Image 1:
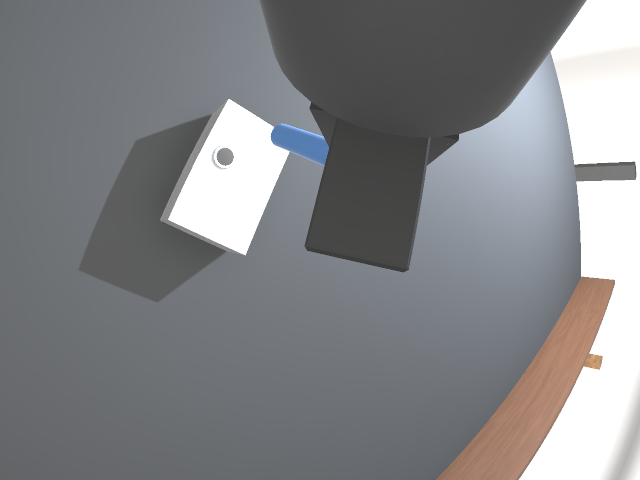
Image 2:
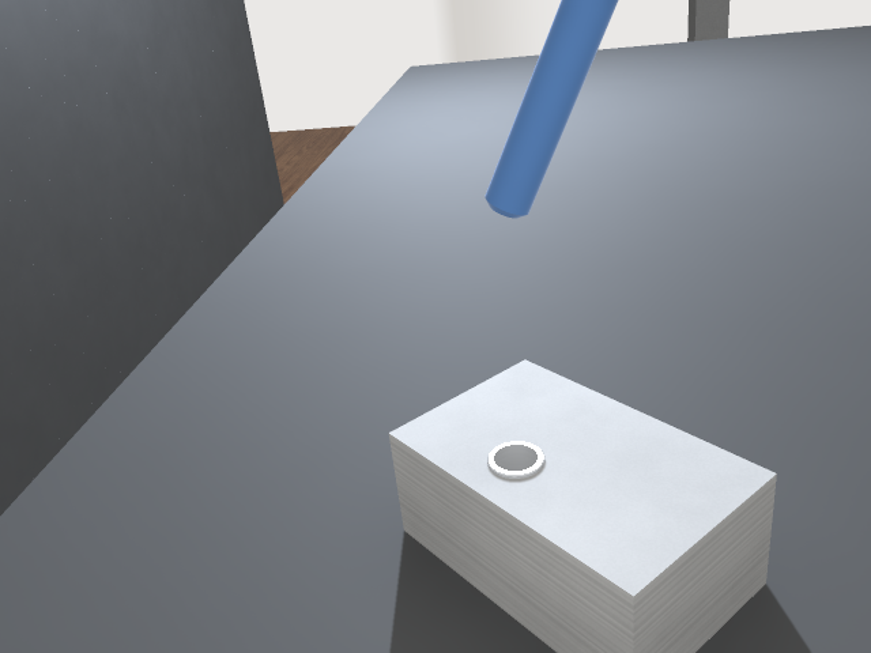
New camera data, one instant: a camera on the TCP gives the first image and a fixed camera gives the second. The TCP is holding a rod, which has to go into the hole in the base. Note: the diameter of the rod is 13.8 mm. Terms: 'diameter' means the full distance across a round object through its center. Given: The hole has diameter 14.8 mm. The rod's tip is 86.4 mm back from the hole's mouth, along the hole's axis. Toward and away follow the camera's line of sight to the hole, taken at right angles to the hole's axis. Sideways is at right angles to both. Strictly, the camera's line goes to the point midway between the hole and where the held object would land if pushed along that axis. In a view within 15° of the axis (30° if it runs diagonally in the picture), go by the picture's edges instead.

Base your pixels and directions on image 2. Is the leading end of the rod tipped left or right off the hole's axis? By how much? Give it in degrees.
left, 25.0°
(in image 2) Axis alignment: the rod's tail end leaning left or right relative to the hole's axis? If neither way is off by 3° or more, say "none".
right
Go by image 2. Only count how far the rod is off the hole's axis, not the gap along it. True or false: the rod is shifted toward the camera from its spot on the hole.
False
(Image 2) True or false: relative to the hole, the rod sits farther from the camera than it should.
True
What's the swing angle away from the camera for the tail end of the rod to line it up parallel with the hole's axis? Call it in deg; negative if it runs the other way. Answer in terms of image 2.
0.5
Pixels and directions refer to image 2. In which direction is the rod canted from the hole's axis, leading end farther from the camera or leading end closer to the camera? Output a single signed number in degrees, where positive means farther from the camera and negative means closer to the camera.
0.5
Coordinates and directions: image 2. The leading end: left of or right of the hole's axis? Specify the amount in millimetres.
right, 2 mm
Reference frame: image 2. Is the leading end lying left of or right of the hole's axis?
right
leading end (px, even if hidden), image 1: (278, 134)
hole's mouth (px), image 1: (225, 156)
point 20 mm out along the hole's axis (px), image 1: (233, 152)
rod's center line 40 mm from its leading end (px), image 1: (323, 151)
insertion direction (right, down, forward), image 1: [-0.57, -0.04, 0.82]
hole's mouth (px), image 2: (515, 457)
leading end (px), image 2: (504, 210)
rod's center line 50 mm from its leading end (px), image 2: (572, 42)
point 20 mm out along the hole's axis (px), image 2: (511, 407)
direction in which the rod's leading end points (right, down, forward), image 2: [-0.33, 0.84, 0.43]
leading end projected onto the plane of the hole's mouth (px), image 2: (522, 452)
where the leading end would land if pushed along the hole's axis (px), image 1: (228, 158)
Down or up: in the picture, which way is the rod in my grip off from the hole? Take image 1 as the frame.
down
